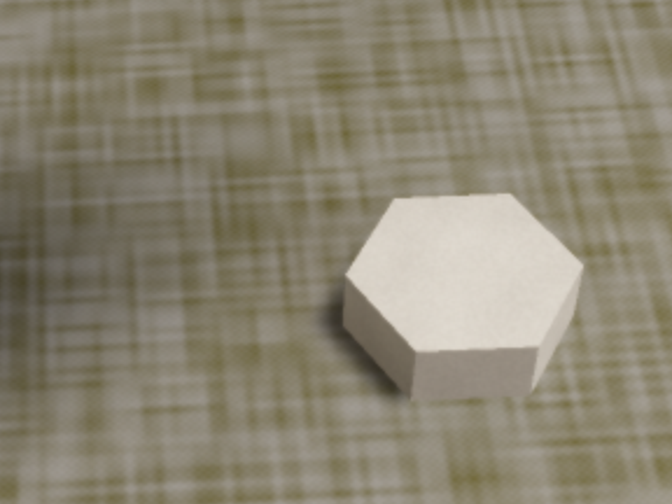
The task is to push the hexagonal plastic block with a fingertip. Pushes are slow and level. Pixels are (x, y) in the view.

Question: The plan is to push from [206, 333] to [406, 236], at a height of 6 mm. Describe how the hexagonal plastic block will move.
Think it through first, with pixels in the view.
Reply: In the view, it goes mostly right.
The center of mass is at [461, 295].
The push's line passes above the center of mass.
Pushing right, above the center of mass, turns it clockwise.
Answer: It slides, and turns clockwise by about 50° (seen from above).
